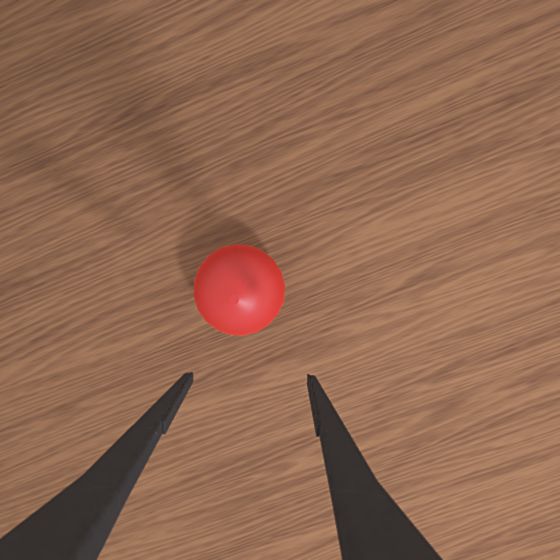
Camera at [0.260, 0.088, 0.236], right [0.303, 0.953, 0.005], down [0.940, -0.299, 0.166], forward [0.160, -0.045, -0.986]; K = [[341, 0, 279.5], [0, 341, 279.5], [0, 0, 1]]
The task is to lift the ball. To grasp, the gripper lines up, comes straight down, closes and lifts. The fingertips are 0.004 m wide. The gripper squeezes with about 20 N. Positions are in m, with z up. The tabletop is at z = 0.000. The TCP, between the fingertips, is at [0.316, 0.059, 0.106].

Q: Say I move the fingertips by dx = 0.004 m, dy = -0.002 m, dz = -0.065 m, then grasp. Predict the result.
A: A finger catches its edge, and pushes it aside.

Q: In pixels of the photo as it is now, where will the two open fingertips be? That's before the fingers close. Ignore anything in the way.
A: [219, 334] and [296, 336]

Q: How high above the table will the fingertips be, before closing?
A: 0.041 m
